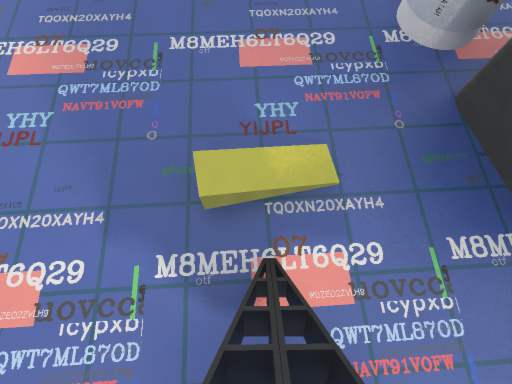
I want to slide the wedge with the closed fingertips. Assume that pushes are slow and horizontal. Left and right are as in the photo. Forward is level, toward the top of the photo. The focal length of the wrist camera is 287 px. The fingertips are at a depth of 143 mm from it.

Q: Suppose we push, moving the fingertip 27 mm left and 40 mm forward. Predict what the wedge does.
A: It slides, and turns clockwise by about 10° (seen from above).
